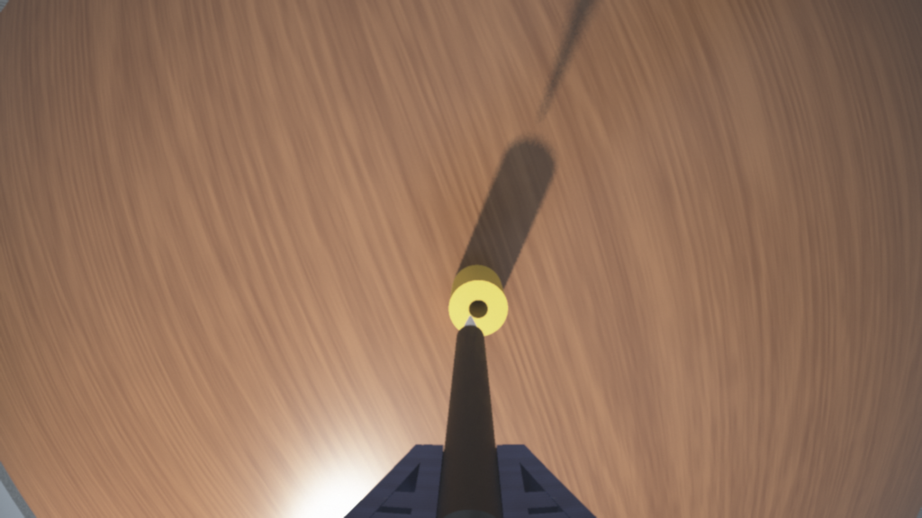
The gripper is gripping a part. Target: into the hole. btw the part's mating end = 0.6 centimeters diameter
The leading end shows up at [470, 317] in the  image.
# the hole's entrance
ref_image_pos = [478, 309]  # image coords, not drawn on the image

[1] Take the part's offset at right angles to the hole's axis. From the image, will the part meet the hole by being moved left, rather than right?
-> No
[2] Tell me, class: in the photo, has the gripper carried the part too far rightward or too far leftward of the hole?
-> It has carried it too far leftward.
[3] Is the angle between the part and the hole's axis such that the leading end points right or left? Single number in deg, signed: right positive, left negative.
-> 0
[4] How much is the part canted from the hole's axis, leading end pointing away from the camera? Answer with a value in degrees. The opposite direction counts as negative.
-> 4
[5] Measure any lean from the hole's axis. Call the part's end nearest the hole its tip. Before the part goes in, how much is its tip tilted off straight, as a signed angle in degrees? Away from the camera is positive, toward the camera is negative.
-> +4°
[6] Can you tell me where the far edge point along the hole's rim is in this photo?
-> [478, 318]
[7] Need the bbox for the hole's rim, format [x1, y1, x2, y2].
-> [468, 299, 488, 318]
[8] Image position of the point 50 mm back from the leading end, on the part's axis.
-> [470, 379]
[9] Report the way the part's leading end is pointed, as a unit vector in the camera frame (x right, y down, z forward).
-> [0.02, -0.12, 0.99]
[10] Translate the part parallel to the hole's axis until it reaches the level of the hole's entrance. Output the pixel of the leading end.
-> [470, 308]
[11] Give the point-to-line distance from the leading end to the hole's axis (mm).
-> 2.8 mm
